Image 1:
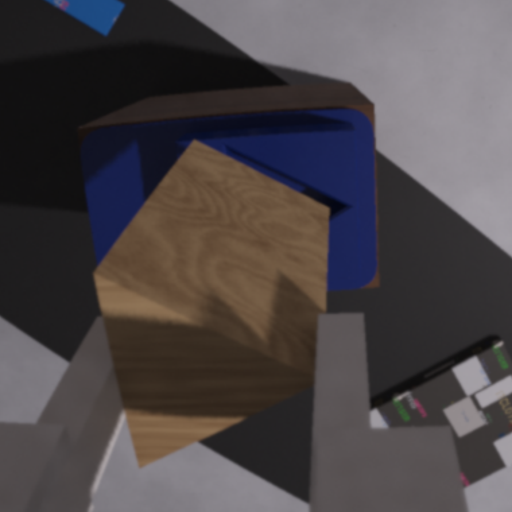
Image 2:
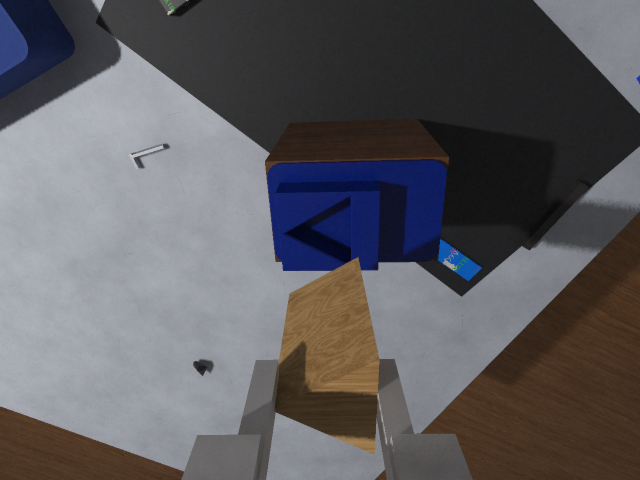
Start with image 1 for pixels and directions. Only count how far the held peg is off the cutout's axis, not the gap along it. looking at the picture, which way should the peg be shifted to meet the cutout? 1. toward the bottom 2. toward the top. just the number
1
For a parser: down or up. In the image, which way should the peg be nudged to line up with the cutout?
down
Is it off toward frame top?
Yes
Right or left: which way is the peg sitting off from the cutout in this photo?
left
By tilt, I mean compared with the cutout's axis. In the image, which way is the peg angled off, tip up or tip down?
Tip up
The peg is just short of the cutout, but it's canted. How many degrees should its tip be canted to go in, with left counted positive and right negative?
+3°
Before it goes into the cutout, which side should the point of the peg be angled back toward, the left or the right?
It should be angled back toward the left.
